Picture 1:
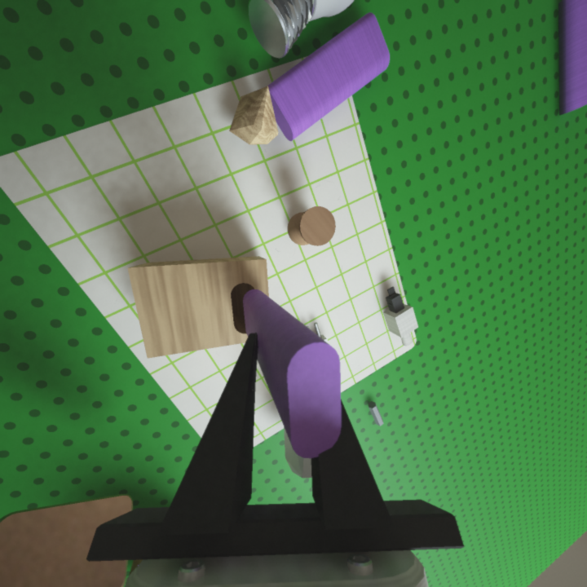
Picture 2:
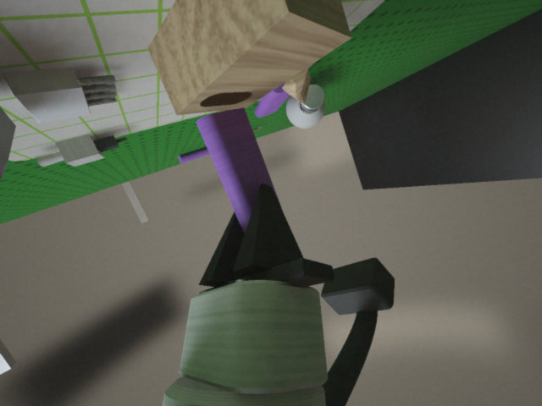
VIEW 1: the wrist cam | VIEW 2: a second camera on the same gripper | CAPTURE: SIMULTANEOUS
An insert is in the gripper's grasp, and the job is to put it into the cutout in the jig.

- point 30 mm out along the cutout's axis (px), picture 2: [249, 153]
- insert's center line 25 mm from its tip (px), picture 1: [264, 327]
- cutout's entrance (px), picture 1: [245, 309]

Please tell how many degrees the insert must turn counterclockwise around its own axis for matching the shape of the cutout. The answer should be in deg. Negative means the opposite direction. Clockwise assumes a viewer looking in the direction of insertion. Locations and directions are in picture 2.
0.0
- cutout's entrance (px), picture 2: [227, 99]
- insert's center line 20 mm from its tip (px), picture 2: [236, 150]
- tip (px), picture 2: [221, 114]

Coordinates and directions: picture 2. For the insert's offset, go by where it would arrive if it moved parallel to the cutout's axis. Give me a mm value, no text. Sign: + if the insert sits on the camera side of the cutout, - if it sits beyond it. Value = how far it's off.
-2
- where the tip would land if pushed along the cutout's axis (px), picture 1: [255, 312]

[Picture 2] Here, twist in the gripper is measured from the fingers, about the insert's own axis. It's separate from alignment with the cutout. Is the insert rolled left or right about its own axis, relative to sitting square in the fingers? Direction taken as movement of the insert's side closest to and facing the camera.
left
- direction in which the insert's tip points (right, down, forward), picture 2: [-0.35, -0.90, -0.25]
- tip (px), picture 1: [256, 314]

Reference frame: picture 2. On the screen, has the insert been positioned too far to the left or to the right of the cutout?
It has been positioned too far to the left.

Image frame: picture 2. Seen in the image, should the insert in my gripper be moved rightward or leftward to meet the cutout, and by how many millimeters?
Rightward, 6 mm
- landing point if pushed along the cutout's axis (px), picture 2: [217, 104]
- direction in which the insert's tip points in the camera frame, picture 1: [-0.33, -0.16, 0.93]
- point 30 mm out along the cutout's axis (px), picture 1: [249, 326]

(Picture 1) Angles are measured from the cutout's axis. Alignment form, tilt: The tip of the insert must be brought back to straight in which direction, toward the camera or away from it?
The tip must be brought back 2.1° toward the camera.

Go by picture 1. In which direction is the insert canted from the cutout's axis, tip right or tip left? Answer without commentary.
left

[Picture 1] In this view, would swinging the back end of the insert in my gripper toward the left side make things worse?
No
